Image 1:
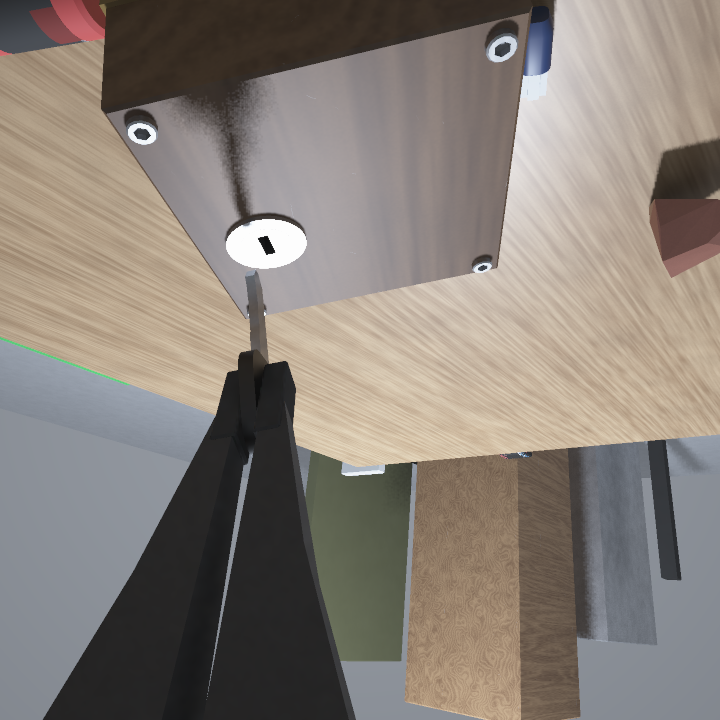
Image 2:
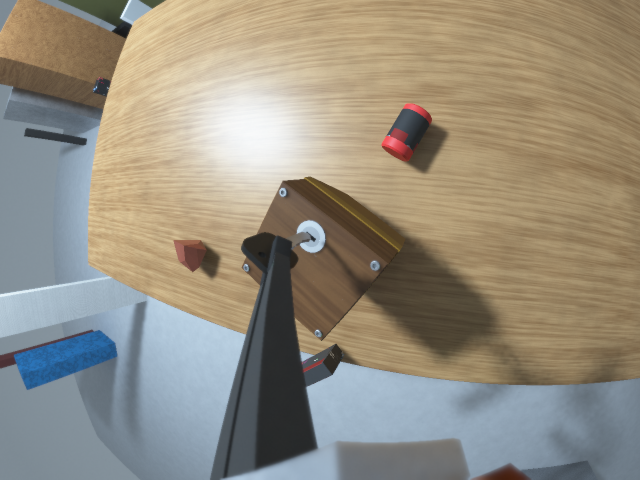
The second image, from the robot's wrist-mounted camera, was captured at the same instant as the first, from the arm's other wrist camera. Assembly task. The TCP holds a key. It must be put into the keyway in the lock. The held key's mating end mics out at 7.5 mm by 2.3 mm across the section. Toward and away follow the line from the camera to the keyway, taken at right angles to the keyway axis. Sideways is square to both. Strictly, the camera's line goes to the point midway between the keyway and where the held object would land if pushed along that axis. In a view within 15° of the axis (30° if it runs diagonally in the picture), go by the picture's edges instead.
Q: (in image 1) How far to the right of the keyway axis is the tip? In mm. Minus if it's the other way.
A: -4
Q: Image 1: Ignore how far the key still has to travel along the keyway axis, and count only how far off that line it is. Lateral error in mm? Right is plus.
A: -4 mm
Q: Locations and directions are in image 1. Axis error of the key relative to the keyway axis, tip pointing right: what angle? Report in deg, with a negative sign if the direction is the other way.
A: 0
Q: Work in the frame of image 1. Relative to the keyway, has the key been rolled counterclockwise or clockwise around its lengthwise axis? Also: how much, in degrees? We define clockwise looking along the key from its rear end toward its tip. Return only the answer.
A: 0°
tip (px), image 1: x=252, y=272
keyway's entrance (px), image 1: x=266, y=245
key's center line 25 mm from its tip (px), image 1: x=260, y=361
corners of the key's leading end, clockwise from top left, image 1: x=247, y=271, x=255, y=269, x=258, y=274, x=249, y=276
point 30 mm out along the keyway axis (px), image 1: x=276, y=347
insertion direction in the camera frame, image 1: [-0.14, -0.90, 0.42]
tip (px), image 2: x=308, y=235
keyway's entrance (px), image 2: x=310, y=236
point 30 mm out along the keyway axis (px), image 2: x=283, y=249
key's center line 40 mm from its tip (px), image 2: x=267, y=254
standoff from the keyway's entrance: 8 mm
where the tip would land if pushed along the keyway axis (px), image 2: x=314, y=232
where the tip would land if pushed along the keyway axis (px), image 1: x=250, y=246
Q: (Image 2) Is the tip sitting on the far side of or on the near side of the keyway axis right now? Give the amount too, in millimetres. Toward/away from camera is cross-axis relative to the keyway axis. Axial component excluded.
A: near side, 4 mm
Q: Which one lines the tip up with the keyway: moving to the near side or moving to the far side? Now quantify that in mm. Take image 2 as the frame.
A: far side, 4 mm
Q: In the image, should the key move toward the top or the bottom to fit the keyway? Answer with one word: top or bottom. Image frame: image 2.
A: bottom
